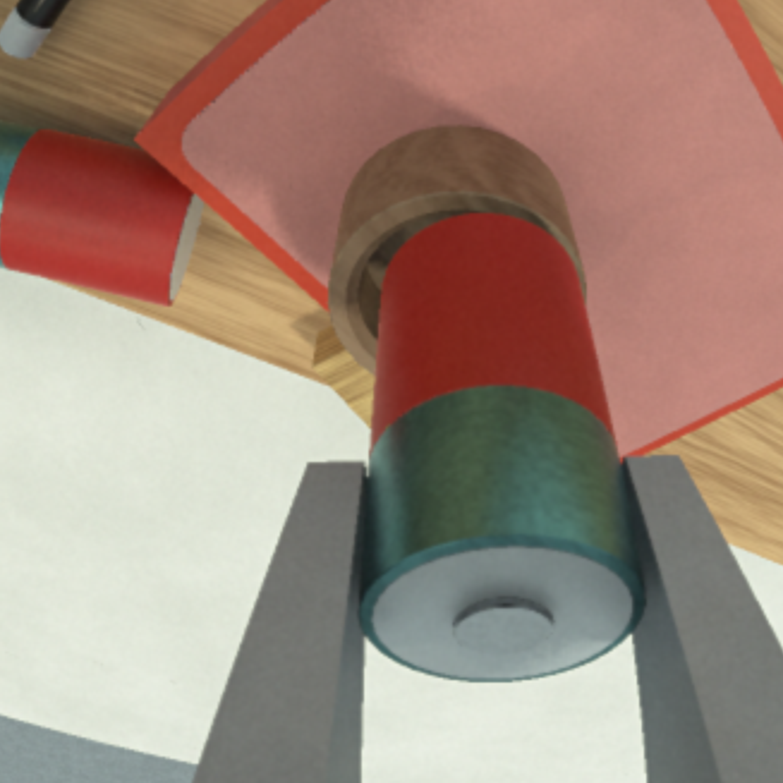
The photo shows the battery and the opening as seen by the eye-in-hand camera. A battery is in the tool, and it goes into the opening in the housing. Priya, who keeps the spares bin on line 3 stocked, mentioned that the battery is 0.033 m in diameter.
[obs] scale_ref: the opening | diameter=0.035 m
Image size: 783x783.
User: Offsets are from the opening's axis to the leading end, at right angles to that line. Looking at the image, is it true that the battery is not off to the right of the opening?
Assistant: No

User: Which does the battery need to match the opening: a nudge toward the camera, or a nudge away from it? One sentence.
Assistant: It needs a nudge away from the camera.

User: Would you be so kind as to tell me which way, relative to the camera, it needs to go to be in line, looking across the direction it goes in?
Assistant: Away from the camera

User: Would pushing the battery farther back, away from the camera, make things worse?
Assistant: No
